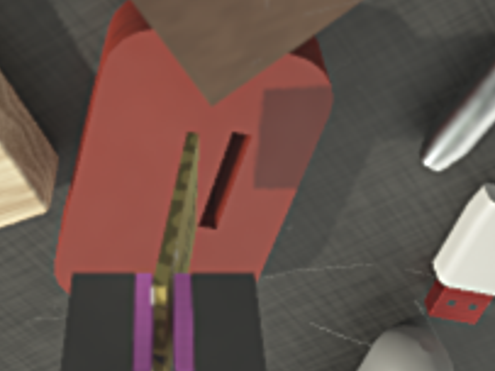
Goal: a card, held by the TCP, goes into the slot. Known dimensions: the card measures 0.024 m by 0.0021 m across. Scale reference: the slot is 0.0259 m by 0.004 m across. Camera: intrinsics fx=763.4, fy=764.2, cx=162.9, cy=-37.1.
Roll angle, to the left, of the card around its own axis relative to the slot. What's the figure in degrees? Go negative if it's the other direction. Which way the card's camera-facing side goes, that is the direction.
13
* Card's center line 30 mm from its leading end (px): (161, 330)
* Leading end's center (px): (191, 182)
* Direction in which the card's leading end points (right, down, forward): [0.18, -0.47, 0.86]
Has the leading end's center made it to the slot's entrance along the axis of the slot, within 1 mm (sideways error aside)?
No
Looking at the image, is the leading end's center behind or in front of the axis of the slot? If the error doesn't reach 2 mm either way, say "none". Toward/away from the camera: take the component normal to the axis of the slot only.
In front
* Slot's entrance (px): (224, 182)
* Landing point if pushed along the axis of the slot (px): (190, 143)
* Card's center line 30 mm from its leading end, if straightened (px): (195, 331)
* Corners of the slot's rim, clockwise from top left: (232, 131), (252, 135), (216, 229), (197, 226)
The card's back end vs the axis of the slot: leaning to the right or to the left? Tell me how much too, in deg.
Left, 9 degrees
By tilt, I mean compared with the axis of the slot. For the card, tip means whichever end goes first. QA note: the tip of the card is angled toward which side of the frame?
Right
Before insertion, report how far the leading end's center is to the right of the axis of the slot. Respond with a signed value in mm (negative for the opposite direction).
-6.1
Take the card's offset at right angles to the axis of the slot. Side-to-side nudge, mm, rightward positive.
6.1 mm
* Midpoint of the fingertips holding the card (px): (163, 304)
